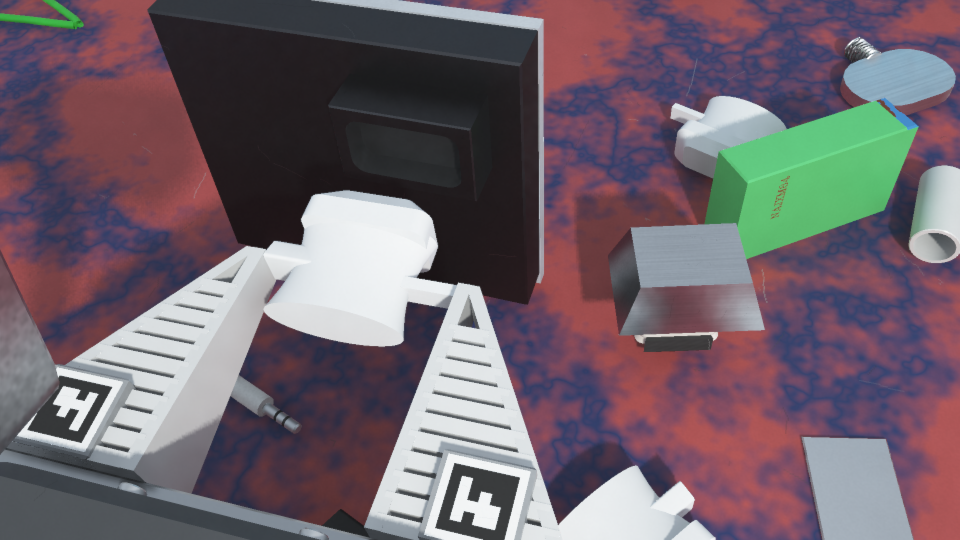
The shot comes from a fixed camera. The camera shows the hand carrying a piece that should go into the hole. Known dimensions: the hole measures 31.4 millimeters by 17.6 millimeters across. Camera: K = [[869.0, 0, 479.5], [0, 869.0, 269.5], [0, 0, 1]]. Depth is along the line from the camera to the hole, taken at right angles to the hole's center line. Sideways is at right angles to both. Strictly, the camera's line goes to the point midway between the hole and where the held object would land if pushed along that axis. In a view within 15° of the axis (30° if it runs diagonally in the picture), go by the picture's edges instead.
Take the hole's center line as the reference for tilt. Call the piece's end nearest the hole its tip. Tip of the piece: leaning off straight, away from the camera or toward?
Toward
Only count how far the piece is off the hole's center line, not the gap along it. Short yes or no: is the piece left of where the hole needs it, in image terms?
No
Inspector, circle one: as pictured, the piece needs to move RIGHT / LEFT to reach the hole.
Left
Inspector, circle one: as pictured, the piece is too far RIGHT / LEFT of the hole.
Right
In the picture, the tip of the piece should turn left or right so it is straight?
right
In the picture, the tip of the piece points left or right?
left
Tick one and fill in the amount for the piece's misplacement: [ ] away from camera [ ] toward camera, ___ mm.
Toward camera, 8 mm
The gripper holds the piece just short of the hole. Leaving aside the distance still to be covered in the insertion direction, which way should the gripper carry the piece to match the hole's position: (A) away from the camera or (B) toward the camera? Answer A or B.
A
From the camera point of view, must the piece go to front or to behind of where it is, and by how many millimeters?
To behind, 8 mm
